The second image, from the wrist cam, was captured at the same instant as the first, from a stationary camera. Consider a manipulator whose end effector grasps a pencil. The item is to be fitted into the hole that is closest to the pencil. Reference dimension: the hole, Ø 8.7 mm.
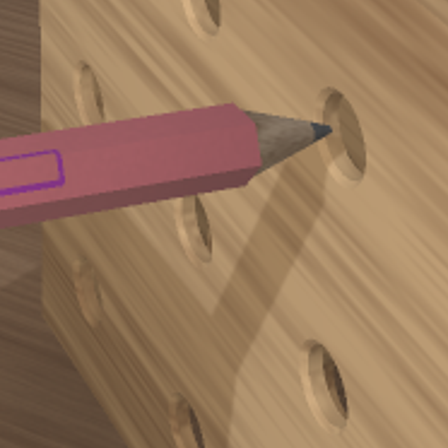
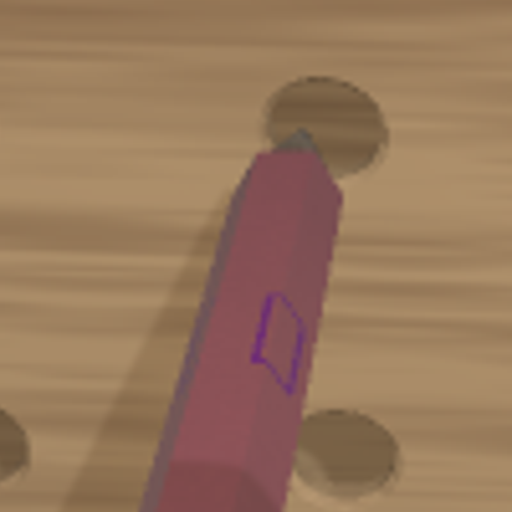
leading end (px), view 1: (329, 129)
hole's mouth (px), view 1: (339, 138)
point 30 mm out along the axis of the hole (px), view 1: (53, 202)
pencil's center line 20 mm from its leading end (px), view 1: (150, 159)
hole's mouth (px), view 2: (323, 135)
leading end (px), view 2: (303, 134)
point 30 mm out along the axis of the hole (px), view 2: (247, 381)
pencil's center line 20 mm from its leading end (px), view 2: (272, 260)
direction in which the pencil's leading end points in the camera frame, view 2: [-0.01, -0.27, 0.96]
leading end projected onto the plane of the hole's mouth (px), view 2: (303, 132)
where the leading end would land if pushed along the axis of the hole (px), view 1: (331, 128)
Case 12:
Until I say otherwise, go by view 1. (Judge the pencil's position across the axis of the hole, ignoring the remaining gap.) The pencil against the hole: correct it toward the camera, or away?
toward the camera
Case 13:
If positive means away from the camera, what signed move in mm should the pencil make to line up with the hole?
-1.1 mm
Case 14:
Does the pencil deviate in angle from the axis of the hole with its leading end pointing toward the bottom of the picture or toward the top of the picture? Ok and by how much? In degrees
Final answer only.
3° down
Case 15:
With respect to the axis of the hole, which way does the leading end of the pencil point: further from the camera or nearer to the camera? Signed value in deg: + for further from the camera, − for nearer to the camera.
7
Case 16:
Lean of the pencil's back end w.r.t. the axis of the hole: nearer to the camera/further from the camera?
nearer
